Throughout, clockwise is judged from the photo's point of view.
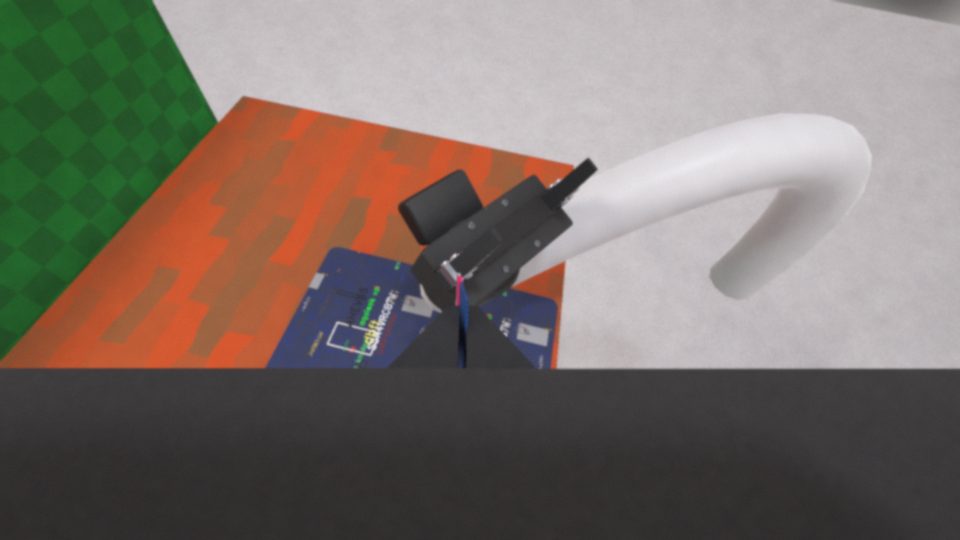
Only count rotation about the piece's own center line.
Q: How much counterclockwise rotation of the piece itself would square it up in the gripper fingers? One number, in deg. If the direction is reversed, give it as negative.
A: 2
